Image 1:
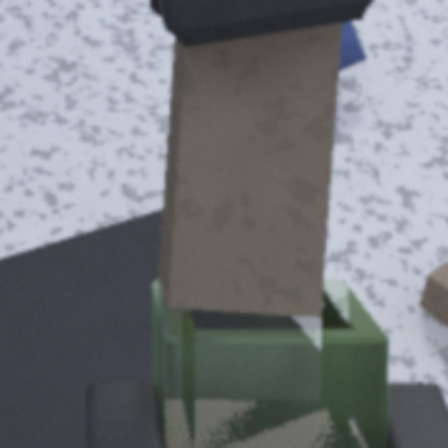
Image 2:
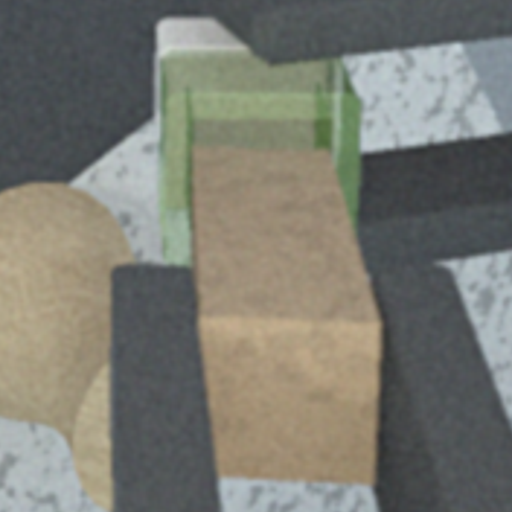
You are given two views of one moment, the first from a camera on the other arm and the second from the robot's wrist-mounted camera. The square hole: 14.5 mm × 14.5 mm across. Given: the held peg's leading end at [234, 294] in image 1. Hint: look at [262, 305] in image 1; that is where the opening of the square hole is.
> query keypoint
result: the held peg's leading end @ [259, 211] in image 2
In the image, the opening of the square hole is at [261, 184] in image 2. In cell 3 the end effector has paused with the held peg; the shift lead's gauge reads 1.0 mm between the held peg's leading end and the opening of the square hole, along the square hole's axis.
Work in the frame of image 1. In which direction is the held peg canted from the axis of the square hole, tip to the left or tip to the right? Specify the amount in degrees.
left, 3°

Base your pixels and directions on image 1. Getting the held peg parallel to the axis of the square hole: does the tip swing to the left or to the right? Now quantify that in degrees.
right, 3°
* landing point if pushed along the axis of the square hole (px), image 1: [234, 304]
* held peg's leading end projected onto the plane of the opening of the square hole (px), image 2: [258, 207]
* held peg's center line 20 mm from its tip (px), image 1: [249, 89]
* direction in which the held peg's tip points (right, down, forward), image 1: [-0.07, 1.00, 0.03]

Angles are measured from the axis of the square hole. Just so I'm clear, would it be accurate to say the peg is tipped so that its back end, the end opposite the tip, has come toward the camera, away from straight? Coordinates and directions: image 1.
No

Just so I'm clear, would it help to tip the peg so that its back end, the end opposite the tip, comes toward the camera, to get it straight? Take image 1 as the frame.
Yes

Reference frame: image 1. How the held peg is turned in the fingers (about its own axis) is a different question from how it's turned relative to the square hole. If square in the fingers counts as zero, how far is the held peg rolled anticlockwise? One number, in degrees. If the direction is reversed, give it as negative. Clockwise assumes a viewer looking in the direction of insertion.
0
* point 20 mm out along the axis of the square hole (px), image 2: [285, 282]
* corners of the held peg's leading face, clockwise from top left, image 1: [158, 274], [294, 283], [321, 317], [167, 307]

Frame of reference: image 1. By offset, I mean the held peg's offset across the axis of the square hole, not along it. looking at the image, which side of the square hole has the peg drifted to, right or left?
left

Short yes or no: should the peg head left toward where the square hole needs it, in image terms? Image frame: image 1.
No

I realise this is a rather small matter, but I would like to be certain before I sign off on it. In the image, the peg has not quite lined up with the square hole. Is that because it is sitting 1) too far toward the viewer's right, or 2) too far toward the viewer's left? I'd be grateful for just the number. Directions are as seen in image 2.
2
